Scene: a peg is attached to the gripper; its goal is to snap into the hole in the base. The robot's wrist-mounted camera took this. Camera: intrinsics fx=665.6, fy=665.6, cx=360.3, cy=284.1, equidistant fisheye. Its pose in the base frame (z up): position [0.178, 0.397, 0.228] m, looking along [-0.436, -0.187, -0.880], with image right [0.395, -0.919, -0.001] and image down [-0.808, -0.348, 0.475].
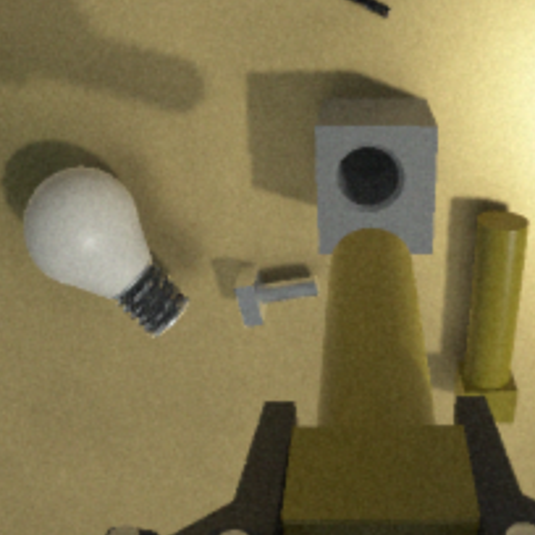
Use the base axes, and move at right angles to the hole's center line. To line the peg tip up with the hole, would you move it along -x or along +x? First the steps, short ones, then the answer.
Move right ≈ -0.3 mm, along [0.42, -0.91, 0.00]
Move to the far side ≈ -2.1 mm, along [-0.91, -0.42, 0.00]
x: -0.3 × 0.42 + -2.1 × -0.91 = 1.8 mm
So: +x
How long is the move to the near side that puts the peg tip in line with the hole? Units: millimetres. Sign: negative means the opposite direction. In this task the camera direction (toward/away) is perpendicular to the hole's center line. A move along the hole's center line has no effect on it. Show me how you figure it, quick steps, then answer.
Tip at (371, 265), hole at (367, 178)
Gap along the axis ≈ 64.8 mm
Pushed straight in, it lands at (368, 184)
Its miss has a component of 5.6 px to the far side
Scale that way ≈ 2.63 px/mm
Offset = 5.6 / 2.63 = 2.1 mm
So: 2.1
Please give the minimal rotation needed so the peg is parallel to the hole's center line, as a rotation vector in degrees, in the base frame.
[0, 0, 0]
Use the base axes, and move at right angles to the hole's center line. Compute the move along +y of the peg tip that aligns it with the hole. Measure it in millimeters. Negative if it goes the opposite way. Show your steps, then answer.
Move right ≈ -0.3 mm, along [0.42, -0.91, 0.00]
Move to the far side ≈ -2.1 mm, along [-0.91, -0.42, 0.00]
y: -0.3 × -0.91 + -2.1 × -0.42 = 1.2 mm
So: 1.2
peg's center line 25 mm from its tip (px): (372, 312)
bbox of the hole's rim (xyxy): [336, 148, 399, 207]
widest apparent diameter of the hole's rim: 63 px
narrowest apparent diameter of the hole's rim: 59 px
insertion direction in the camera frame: [0.00, -0.47, 0.88]
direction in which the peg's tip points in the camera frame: [0.00, -0.47, 0.88]
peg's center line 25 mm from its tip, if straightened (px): (372, 312)
